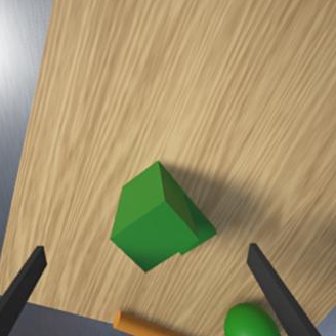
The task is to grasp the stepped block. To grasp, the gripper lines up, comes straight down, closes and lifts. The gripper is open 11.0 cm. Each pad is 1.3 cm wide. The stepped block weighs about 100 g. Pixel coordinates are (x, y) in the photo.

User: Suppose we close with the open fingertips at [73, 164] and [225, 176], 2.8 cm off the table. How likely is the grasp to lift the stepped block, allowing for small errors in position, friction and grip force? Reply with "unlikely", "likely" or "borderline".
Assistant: unlikely
